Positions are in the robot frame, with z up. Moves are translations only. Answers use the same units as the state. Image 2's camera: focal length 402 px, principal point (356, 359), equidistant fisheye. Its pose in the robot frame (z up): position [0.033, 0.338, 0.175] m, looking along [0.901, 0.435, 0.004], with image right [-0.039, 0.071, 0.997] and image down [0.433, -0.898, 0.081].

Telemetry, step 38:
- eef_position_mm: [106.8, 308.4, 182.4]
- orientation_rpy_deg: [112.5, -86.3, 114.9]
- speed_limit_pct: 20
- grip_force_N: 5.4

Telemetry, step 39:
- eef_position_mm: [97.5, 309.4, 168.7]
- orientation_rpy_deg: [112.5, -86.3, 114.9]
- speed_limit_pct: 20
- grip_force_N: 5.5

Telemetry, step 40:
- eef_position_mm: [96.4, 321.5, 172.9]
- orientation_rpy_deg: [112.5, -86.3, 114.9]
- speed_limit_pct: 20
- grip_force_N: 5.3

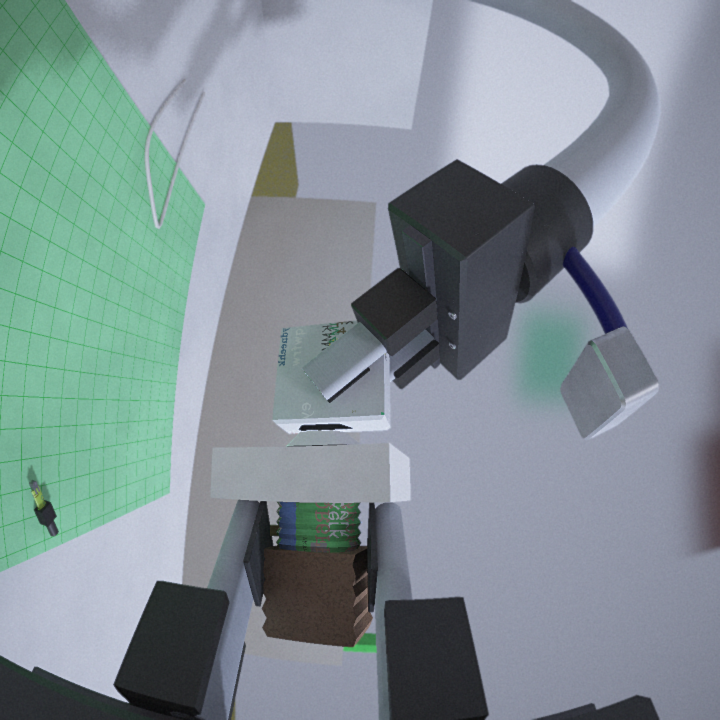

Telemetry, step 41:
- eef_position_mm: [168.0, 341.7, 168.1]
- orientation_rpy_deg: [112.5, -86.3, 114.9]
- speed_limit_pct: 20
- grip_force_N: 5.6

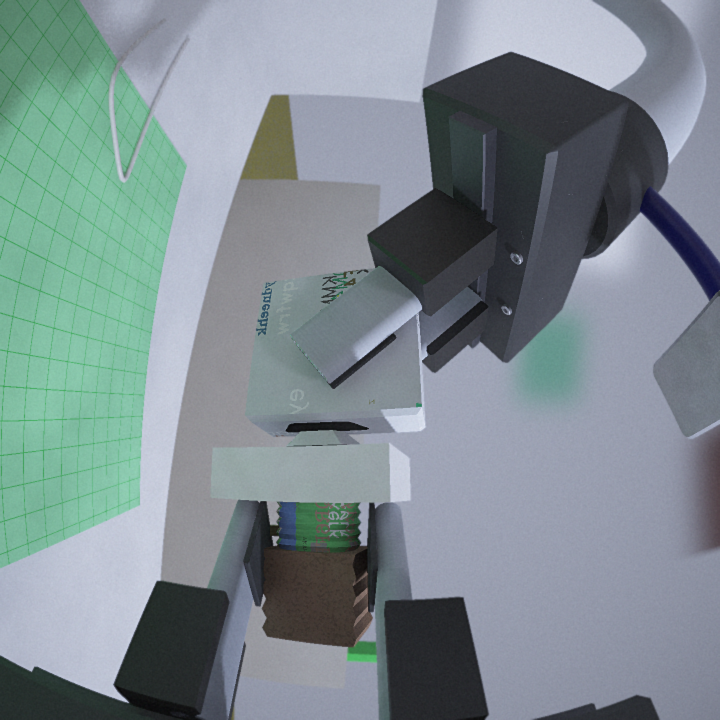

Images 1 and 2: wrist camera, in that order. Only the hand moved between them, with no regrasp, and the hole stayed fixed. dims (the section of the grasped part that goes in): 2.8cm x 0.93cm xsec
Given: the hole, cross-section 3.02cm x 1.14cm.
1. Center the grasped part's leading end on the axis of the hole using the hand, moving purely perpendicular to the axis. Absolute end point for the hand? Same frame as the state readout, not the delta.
[169.6, 341.8, 169.3]

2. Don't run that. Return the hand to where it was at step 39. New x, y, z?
[97.5, 309.4, 168.7]
